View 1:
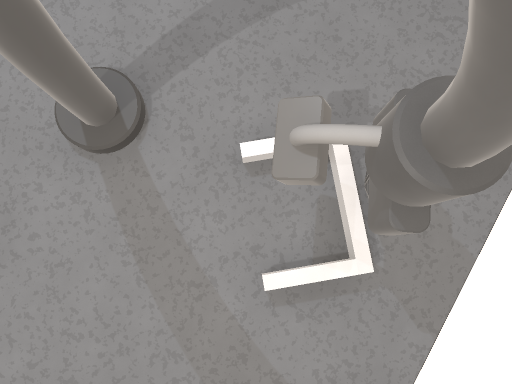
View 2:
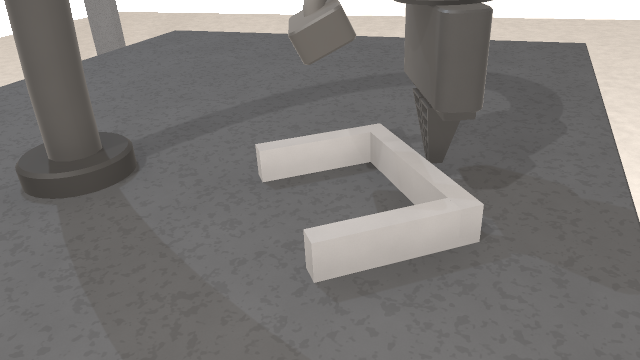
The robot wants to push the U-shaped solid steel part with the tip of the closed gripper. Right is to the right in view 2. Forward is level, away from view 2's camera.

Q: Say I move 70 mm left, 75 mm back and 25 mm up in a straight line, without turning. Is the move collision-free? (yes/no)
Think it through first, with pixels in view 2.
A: Path of the gripper's tip: (433, 160) to (345, 181)
Height above the table: 15 mm to 39 mm
After 10 mm, a finger hits the U-shaped solid steel part at (421, 155).
Answer: no
